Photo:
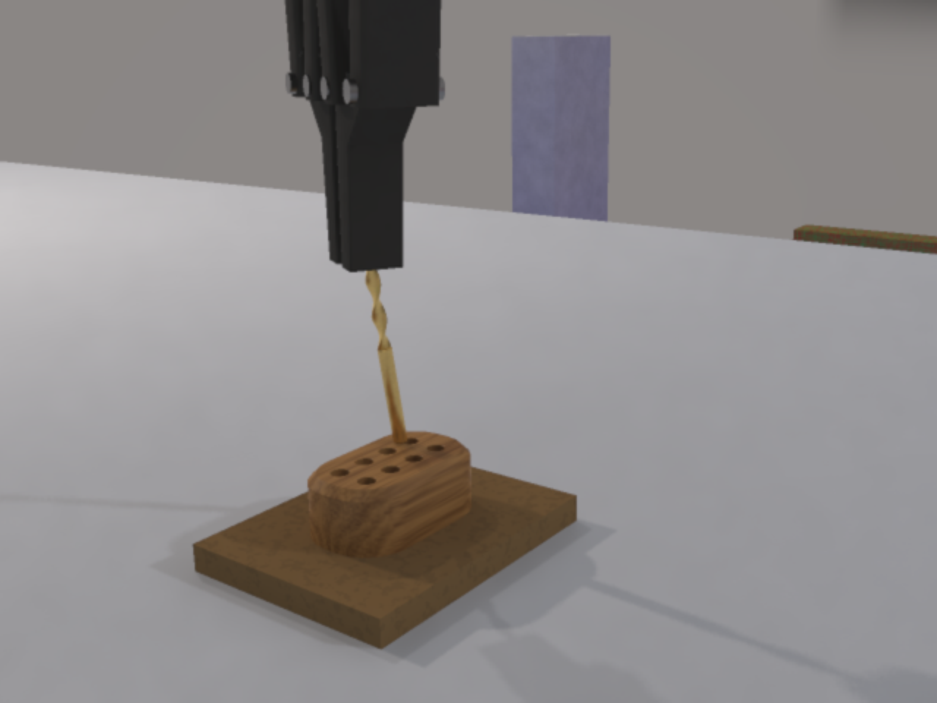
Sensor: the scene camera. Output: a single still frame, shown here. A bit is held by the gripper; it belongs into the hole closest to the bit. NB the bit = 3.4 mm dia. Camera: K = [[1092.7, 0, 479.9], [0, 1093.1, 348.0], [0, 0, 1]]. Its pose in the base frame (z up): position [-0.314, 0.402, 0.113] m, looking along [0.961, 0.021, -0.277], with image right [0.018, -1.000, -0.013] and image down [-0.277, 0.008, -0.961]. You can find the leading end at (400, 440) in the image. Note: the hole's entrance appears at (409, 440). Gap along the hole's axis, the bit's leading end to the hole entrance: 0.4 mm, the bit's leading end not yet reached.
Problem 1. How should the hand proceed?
Swing the bit's back end 7° to the right and 9° away from the viewer, pivoting on its leading end. Shift the bit 2.1 mm to the right and 0.8 mm away from the viewer. Then slide it straight in.
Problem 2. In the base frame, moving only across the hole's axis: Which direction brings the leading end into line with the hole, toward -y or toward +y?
-y
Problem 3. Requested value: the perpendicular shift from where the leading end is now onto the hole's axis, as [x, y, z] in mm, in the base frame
[1.1, -2.0, 0.0]
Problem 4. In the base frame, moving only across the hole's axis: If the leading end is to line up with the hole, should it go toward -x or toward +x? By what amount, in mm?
1.1 mm +x
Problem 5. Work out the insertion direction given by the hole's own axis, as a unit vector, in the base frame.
[0.00, 0.00, -1.00]
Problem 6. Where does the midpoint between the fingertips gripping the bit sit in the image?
(365, 263)
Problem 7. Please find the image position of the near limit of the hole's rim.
(409, 444)
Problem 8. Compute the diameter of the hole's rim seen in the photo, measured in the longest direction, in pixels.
18
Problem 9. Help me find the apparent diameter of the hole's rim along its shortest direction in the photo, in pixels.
6
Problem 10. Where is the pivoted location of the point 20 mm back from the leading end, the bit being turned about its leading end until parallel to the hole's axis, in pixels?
(397, 358)
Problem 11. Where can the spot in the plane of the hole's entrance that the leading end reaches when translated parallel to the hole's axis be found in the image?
(400, 442)
